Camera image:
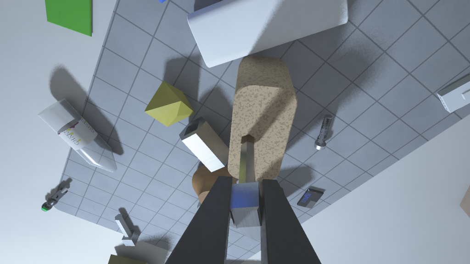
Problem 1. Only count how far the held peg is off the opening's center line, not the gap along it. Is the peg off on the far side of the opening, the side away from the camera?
Yes

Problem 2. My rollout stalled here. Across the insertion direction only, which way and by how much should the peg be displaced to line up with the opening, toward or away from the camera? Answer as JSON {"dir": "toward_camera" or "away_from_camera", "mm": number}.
{"dir": "toward_camera", "mm": 2.6}

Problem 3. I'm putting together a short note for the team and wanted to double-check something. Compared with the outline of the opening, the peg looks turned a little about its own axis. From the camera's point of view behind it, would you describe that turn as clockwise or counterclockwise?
Counterclockwise

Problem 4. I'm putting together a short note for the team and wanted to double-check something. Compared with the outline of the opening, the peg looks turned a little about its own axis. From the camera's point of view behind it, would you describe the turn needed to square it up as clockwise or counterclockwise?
Clockwise

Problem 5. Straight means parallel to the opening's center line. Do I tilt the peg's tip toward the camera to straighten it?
Yes.

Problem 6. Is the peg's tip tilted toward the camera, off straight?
No.
